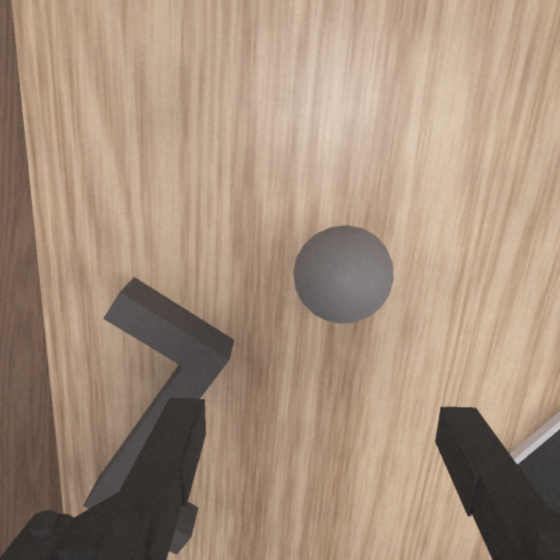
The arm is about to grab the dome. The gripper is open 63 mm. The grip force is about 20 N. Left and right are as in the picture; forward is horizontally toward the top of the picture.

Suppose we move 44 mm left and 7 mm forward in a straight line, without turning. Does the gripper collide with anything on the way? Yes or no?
No
